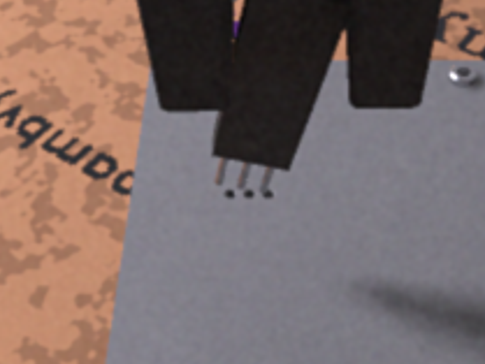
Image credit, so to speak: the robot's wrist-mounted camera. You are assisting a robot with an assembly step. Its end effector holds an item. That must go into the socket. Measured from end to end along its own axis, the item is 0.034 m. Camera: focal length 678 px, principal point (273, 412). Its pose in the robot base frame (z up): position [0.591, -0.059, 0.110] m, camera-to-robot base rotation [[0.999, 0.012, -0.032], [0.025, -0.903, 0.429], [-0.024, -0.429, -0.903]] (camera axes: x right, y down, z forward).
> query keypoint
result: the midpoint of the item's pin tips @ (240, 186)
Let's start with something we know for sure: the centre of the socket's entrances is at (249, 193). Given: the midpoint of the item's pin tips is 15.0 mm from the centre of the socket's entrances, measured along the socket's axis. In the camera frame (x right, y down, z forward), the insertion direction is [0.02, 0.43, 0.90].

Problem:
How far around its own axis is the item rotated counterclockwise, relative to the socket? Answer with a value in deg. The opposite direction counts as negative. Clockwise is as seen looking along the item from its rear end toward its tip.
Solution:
1
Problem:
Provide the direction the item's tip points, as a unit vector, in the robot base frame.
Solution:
[-0.27, 0.03, -0.96]
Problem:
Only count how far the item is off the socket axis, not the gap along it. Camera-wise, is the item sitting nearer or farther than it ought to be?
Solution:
nearer
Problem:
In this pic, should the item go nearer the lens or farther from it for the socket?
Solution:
Farther
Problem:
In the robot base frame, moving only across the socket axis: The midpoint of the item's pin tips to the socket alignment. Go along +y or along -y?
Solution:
+y
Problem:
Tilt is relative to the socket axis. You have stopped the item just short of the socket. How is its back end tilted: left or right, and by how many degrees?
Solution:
Right, 16°
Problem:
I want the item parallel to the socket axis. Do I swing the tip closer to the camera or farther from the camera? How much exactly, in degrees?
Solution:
closer, 3°
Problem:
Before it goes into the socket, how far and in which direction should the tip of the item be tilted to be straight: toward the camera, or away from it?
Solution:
3° toward the camera
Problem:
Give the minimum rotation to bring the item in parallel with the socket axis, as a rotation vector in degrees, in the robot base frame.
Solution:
[-2, -16, 0]
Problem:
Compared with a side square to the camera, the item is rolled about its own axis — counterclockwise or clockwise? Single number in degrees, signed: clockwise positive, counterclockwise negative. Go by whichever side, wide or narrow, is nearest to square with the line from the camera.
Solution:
-11
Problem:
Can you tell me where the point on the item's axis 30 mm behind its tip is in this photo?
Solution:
(294, 10)
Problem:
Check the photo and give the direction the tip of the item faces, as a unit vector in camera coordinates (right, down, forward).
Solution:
[-0.25, 0.38, 0.89]
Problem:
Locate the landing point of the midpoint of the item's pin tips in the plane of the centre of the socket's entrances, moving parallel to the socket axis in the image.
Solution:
(246, 248)
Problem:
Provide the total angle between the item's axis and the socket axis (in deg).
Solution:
16°
